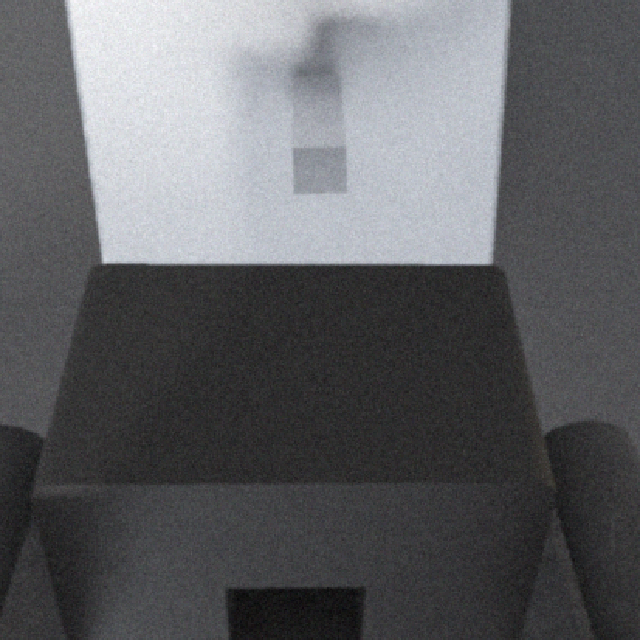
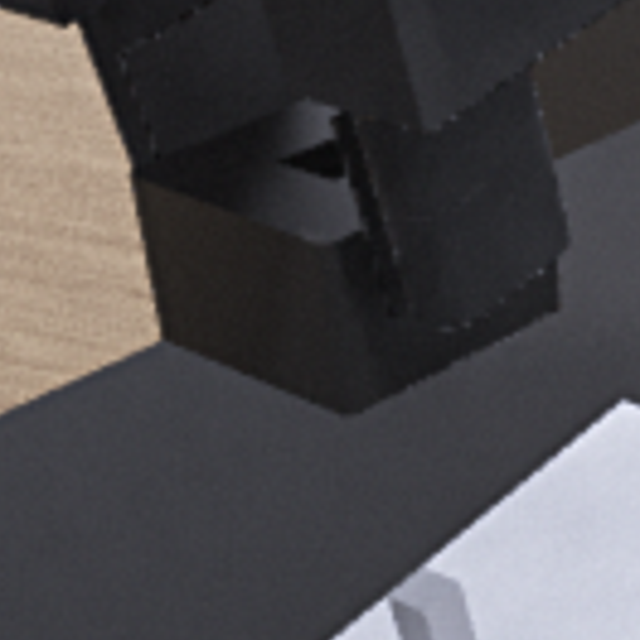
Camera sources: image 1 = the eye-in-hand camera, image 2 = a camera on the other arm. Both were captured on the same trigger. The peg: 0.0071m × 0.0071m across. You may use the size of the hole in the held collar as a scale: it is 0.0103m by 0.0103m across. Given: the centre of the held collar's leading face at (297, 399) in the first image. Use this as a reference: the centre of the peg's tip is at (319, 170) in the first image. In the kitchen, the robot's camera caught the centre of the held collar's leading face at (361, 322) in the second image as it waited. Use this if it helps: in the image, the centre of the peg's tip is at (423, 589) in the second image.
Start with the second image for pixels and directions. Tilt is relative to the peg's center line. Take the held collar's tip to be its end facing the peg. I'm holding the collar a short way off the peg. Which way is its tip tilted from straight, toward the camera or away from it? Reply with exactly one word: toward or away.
toward
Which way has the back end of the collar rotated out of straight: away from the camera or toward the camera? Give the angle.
Away from the camera, 4°
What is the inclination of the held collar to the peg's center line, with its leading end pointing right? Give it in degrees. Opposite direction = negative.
-7
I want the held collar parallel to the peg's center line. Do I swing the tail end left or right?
Left
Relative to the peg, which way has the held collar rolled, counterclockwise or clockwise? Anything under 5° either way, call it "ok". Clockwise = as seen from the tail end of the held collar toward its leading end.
ok
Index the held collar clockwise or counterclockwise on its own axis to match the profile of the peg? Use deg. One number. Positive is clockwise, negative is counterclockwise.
-2
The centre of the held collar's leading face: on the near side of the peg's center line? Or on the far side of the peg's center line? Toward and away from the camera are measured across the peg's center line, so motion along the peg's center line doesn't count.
Near side
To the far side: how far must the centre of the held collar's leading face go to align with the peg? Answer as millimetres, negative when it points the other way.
2.3
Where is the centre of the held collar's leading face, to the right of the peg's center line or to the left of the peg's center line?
Right
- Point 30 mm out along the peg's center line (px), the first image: (325, 310)
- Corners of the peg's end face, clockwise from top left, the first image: (292, 147), (346, 146), (346, 193), (293, 194)
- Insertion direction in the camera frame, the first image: [-0.03, -0.46, 0.89]
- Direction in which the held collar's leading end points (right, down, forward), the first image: [-0.02, -0.59, 0.81]
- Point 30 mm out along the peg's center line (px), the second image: (370, 407)
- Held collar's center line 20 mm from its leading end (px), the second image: (340, 168)
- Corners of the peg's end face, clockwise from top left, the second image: (386, 596), (422, 566), (460, 582), (424, 612)
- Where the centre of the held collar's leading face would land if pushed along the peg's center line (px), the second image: (439, 595)
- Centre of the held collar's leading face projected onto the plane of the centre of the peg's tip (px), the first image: (298, 171)
